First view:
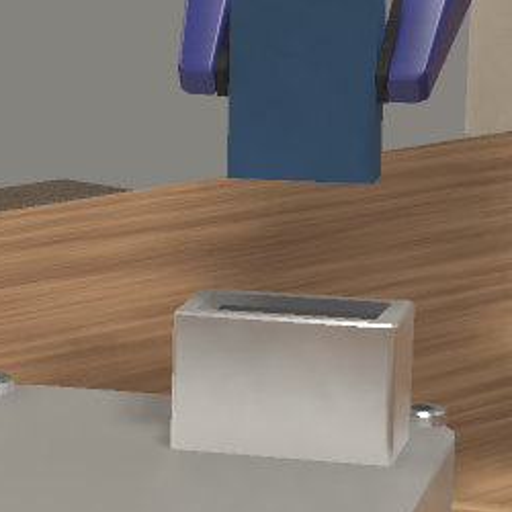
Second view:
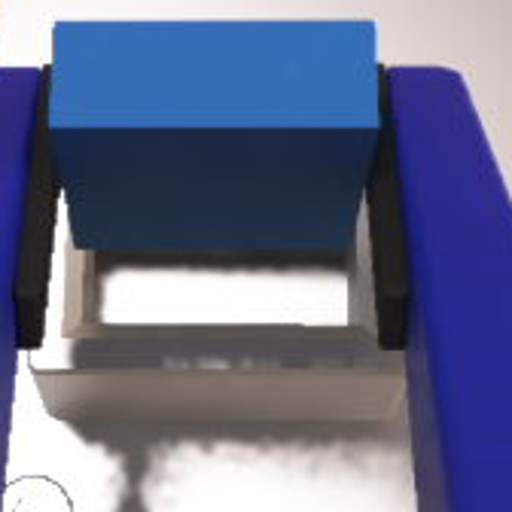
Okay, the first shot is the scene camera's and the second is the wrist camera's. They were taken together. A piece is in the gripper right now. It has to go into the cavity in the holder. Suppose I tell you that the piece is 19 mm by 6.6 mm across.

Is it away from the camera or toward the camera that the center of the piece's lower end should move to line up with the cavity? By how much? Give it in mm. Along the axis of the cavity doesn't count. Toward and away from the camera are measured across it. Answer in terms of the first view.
0.2 mm toward
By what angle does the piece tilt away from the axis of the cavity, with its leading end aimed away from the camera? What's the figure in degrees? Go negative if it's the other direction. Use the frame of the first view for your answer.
0
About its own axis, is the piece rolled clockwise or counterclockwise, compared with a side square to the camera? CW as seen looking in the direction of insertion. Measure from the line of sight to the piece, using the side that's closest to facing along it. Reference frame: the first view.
clockwise
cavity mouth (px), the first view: (295, 305)
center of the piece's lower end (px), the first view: (303, 177)
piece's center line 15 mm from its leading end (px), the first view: (306, 62)
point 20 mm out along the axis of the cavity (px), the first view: (300, 156)
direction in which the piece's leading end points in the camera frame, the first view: [0.01, 0.97, 0.23]
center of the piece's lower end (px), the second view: (212, 203)
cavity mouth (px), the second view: (220, 261)
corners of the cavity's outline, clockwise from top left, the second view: (84, 204), (356, 204), (360, 319), (80, 319)
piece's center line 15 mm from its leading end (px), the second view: (213, 137)
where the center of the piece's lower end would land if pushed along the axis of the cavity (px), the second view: (213, 264)
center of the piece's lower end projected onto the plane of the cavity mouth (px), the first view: (299, 305)
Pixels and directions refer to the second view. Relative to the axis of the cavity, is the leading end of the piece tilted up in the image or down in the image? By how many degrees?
0 degrees
